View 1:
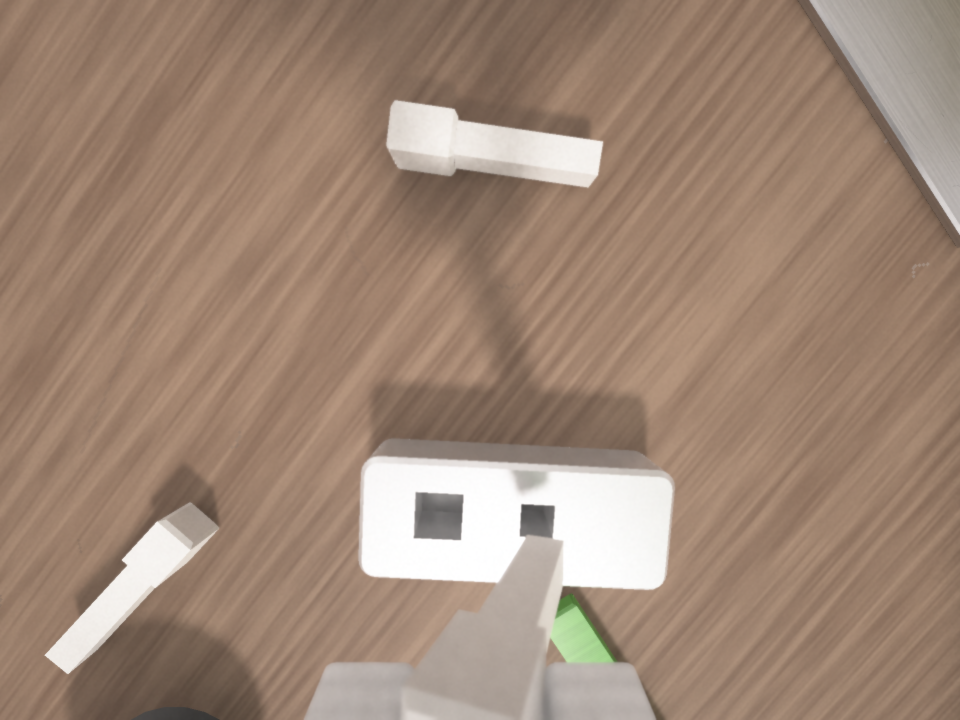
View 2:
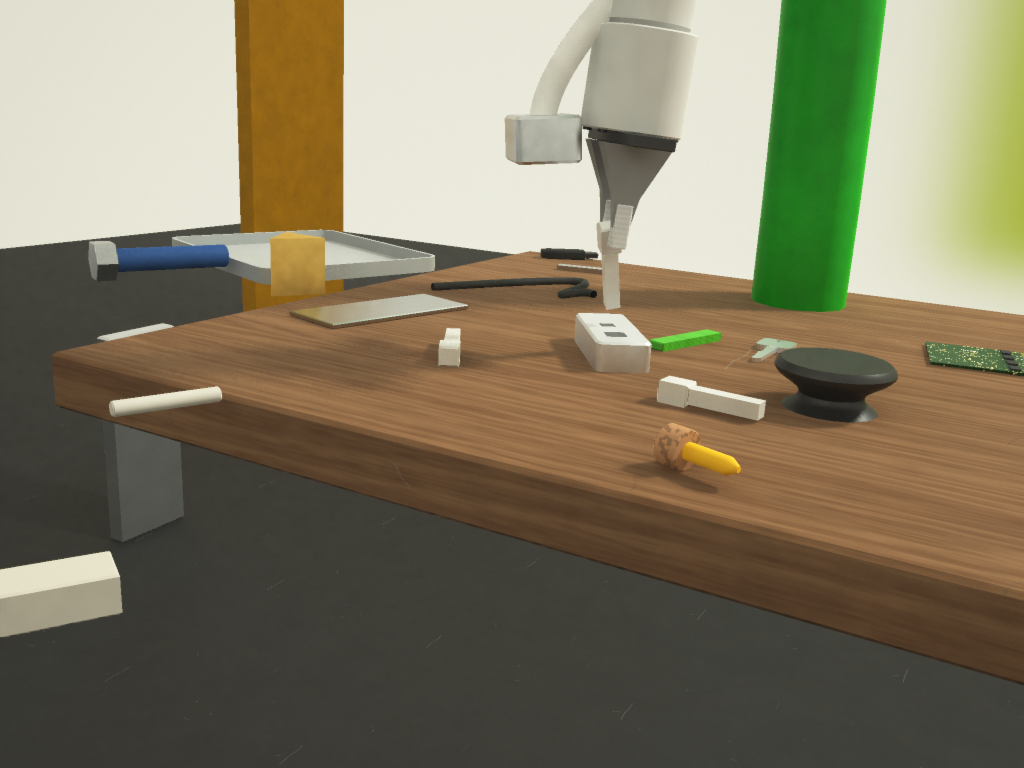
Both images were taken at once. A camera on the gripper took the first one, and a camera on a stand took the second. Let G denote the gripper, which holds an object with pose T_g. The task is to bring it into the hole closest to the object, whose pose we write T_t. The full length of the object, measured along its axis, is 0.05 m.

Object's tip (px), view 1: (545, 556)
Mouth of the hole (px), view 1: (537, 521)
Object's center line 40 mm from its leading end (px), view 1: (487, 696)
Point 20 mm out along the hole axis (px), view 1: (554, 576)
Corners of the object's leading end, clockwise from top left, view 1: (526, 534), (564, 539), (564, 580), (526, 573)
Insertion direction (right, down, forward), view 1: [0.00, -0.08, 1.00]
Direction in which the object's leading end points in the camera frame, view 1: [0.31, 0.12, 0.94]
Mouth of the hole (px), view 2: (607, 324)
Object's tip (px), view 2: (611, 305)
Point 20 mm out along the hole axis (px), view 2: (610, 289)
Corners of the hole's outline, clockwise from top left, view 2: (598, 323), (613, 323), (615, 326), (601, 326)
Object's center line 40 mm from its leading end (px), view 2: (609, 241)
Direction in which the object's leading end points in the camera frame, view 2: [0.10, 0.80, 0.59]
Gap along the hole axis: 11 mm
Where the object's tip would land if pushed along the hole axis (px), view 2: (610, 325)
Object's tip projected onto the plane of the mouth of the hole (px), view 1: (536, 528)
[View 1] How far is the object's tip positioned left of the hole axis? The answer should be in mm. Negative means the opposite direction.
1
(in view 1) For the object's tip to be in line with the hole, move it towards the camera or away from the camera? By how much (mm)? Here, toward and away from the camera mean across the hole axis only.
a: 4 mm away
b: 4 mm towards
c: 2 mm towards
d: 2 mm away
c
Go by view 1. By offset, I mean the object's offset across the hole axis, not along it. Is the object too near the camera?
No
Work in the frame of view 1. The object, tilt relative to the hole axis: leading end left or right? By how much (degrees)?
Right, 14.3°
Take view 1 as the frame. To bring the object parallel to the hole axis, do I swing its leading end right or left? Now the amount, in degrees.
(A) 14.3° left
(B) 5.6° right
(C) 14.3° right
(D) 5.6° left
A
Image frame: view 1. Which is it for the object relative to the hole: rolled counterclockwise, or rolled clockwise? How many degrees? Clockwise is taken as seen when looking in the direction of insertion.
Counterclockwise, 3.0°
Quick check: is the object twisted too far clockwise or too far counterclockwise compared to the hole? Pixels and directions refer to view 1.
counterclockwise
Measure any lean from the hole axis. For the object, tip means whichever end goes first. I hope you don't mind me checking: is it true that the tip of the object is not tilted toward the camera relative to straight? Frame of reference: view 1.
Yes
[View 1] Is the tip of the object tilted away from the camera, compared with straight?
Yes
